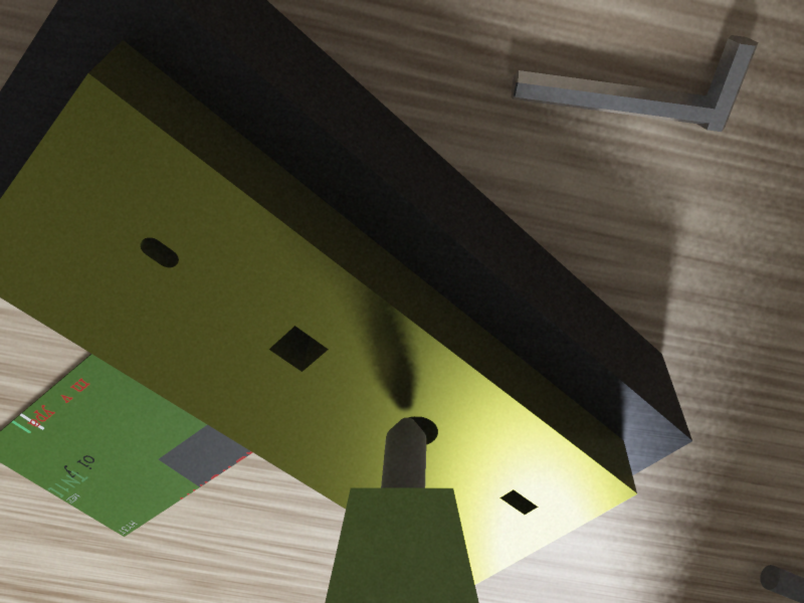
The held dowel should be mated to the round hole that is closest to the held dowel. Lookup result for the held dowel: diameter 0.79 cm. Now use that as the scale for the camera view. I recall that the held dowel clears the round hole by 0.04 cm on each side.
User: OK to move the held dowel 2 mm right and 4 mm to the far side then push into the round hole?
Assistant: Not yet. Swing the held dowel's tail end 5.8 deg to the far side, pivoting on its leading end. Then make that move, and guide it straight in.
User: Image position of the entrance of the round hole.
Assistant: [417, 431]
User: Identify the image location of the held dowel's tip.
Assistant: [407, 423]
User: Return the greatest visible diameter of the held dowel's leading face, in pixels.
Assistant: 16
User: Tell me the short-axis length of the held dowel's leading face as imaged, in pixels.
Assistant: 13
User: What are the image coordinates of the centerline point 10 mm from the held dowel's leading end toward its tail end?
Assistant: [405, 458]
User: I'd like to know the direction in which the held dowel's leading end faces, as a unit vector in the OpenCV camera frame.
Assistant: [0.05, -0.51, 0.86]
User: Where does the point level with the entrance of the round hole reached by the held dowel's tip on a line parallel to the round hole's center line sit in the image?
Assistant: [407, 416]
